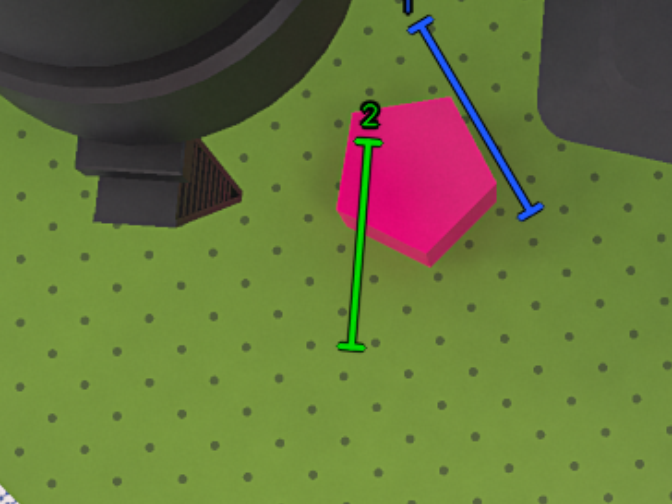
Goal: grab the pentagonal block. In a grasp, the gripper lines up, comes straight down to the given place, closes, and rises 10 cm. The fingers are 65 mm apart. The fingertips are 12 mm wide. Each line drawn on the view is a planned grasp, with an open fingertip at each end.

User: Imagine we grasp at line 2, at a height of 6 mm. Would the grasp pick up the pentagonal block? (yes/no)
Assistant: no
